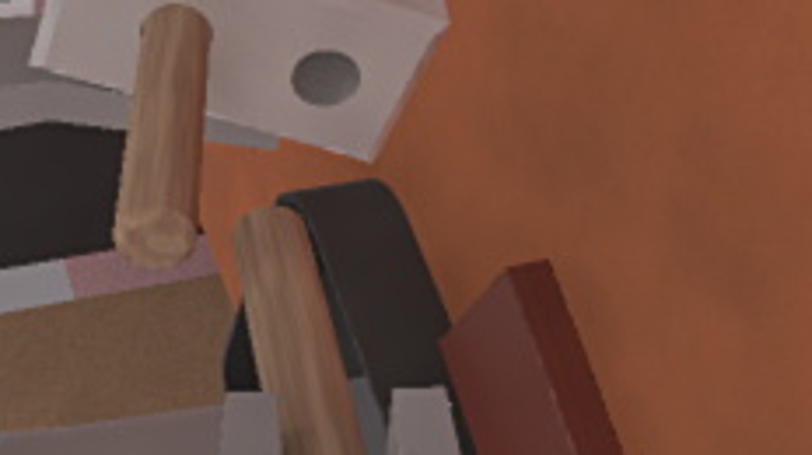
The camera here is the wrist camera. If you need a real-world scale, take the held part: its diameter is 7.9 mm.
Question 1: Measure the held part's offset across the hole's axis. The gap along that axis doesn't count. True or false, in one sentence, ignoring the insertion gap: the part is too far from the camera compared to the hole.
True, it is too far from the camera.

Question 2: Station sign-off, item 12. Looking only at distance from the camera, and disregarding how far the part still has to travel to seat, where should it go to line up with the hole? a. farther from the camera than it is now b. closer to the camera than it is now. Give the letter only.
b

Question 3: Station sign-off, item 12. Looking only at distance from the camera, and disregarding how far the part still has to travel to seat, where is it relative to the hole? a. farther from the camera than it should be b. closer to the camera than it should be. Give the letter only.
a

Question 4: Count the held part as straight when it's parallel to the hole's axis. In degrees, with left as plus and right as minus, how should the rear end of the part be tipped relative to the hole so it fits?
+8°

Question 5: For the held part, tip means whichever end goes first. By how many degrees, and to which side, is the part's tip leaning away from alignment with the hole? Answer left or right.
8 degrees, left

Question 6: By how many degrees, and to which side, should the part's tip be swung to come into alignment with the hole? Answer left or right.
8 degrees, right

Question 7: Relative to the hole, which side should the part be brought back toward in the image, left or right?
Right
